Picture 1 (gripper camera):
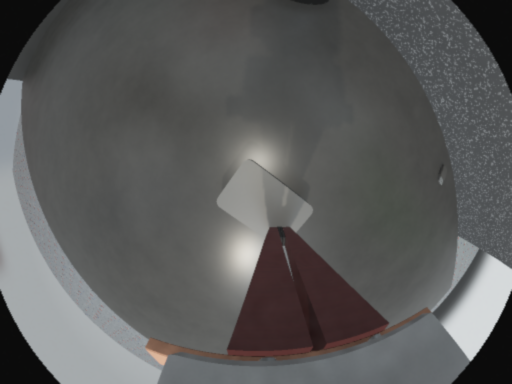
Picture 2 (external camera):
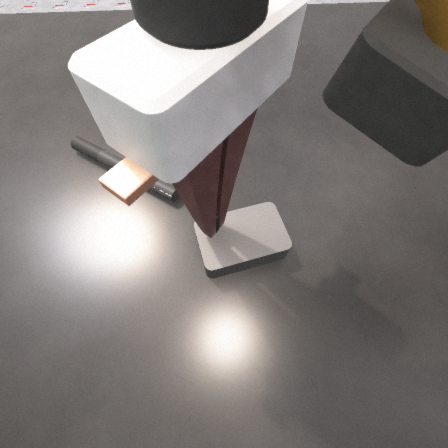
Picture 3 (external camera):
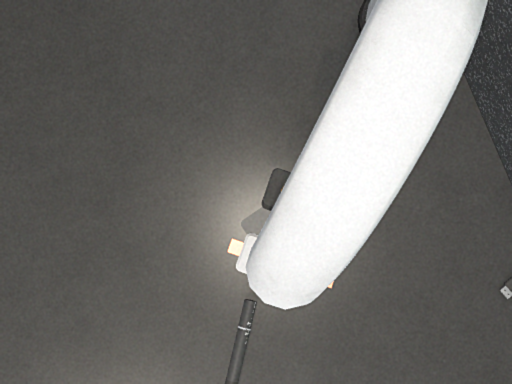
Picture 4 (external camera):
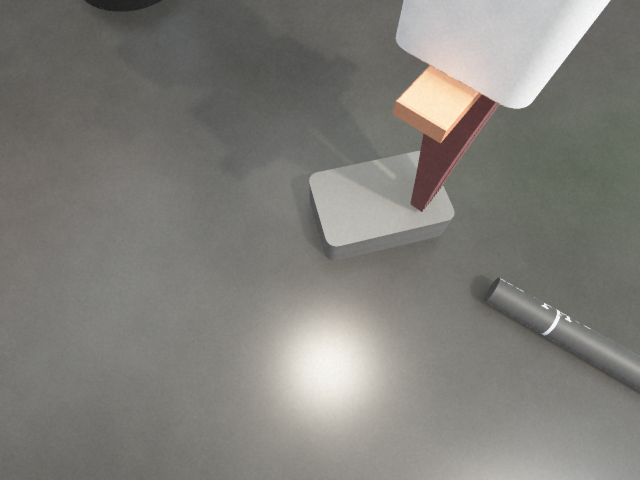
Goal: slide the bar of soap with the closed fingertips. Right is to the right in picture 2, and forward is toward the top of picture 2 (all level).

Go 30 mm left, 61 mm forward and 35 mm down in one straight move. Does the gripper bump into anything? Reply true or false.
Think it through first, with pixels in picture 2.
Path of the gripper's tip: [213, 229] to [188, 194]
Height above the table: 26 mm to -9 mm
After 7 mm, a finger hits the bar of soap at [207, 223].
Answer: true
